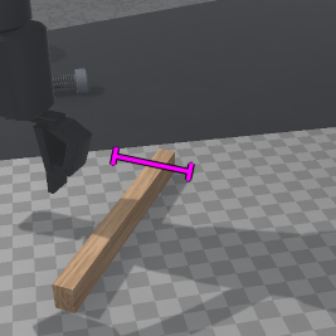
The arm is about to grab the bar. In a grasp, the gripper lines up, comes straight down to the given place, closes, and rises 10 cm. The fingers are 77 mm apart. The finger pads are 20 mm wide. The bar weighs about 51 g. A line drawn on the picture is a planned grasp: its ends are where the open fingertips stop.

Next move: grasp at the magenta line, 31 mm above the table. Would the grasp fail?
Yes
